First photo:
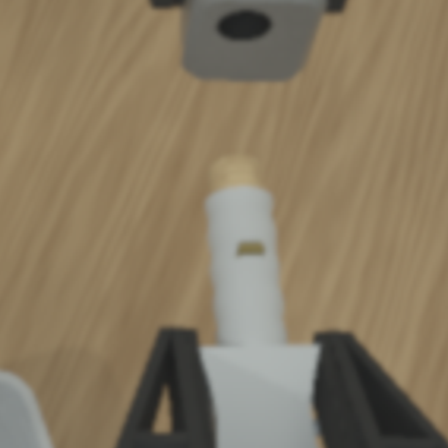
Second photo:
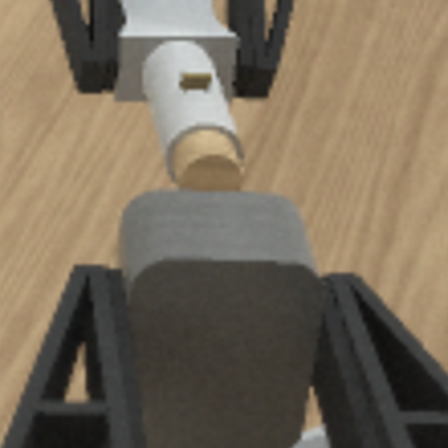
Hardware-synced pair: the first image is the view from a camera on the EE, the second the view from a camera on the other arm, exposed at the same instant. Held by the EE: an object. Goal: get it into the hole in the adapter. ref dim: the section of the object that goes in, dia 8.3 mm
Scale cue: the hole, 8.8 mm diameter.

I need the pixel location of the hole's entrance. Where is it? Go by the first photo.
(244, 25)

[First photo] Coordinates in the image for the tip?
(235, 167)

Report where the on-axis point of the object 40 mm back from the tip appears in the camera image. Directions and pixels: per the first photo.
(258, 417)

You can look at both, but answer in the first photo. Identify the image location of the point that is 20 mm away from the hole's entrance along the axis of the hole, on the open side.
(250, 136)

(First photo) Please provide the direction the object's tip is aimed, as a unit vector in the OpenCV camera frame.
[-0.03, -0.90, 0.44]

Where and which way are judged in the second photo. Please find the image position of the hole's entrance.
(223, 246)

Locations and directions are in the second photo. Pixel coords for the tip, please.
(211, 181)

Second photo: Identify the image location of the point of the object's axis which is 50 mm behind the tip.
(159, 13)

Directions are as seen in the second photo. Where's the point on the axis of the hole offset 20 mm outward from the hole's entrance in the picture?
(203, 160)

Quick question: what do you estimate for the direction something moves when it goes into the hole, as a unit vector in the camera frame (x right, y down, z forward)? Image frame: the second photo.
[0.00, 0.49, -0.87]

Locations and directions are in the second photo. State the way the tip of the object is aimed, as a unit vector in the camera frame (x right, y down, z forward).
[0.04, 0.50, -0.87]

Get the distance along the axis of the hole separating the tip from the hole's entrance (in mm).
23 mm

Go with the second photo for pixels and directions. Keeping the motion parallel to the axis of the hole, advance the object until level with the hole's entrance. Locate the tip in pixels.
(234, 281)

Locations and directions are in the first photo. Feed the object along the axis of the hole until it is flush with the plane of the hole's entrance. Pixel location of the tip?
(228, 42)

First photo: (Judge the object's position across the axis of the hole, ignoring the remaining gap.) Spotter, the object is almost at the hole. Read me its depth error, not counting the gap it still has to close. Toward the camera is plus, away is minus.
-4 mm

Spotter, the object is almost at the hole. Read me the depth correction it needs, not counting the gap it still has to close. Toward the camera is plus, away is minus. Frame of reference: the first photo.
+4 mm

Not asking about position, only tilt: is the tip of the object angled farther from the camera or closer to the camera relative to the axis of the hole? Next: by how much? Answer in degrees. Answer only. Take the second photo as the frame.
Farther, 1°

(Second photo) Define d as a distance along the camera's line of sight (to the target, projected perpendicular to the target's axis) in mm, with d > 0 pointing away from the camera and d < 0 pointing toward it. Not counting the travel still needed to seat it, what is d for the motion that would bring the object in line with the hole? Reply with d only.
-5

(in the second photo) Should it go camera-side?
Yes.
